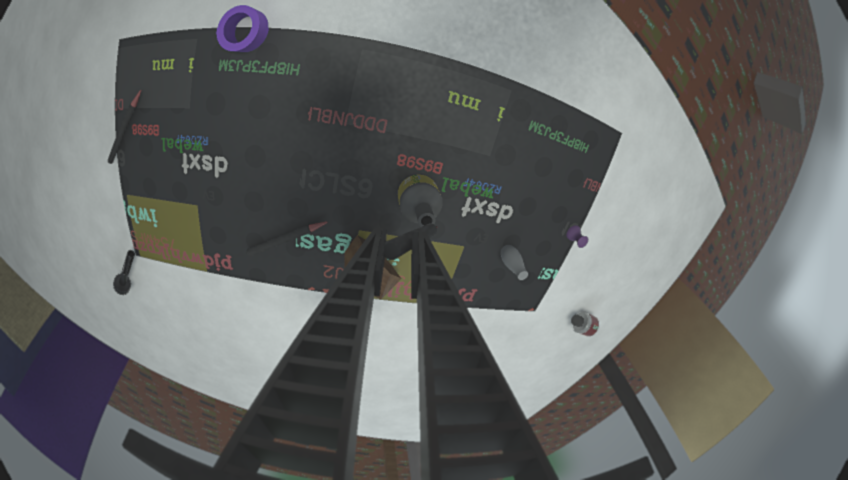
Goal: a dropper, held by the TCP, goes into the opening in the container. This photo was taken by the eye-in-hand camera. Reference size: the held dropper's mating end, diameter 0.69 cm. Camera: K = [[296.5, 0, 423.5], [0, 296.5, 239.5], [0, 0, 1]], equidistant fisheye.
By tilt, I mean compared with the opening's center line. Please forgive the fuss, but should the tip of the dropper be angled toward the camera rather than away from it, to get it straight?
Yes
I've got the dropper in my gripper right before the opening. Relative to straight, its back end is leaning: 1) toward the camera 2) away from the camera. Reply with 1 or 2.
1
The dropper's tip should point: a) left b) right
a
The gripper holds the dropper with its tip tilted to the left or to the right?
The tip is tilted to the right.
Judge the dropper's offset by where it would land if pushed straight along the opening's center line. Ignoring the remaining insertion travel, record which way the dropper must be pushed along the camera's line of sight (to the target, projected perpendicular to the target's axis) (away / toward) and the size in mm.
Toward, 3 mm
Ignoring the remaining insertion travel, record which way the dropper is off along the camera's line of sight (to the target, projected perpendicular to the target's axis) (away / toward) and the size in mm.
Away, 3 mm
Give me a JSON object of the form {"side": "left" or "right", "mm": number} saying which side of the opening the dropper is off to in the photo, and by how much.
{"side": "right", "mm": 5}
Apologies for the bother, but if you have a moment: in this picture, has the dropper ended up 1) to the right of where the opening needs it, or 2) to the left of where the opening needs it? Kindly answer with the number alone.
1
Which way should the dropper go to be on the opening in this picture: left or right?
left
